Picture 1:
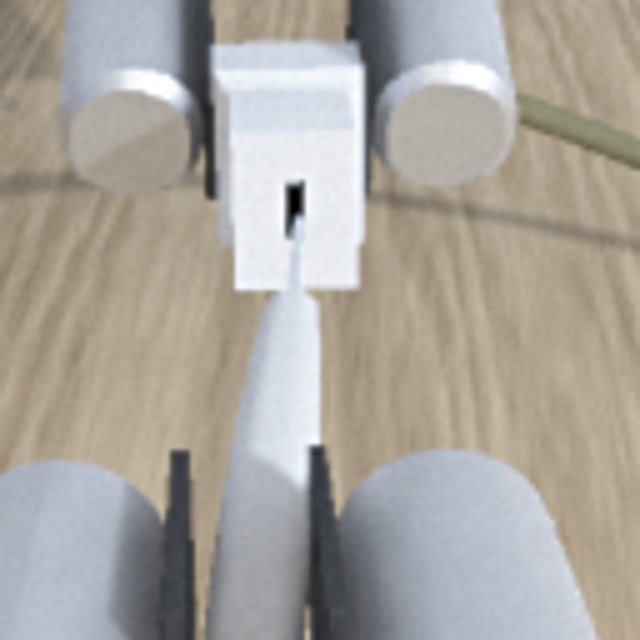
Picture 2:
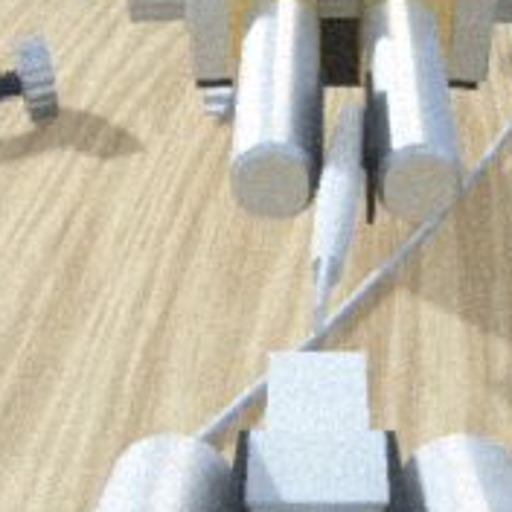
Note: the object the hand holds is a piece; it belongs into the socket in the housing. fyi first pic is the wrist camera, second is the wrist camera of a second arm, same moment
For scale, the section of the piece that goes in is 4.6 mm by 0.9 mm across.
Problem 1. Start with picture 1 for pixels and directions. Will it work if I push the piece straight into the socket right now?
No. Tilt the piece's back end 6° right and 6° towards the camera, pivoting on its leading end. Twist it 3° counterclockwise, as seen from its back end. Shift the piece 2 mm away from the camera. Then guide it straight in.
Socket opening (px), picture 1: (295, 211)
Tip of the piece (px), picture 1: (300, 243)
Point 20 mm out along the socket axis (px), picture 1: (305, 304)
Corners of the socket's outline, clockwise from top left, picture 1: (287, 183), (302, 182), (303, 239), (288, 239)
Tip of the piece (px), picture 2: (317, 321)
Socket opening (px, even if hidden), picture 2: (317, 398)
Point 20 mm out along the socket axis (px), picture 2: (317, 291)
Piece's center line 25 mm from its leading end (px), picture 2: (333, 225)
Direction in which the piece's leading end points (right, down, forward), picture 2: [-0.09, 0.68, -0.72]
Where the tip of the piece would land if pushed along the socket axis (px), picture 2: (317, 387)
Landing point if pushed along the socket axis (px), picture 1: (294, 191)
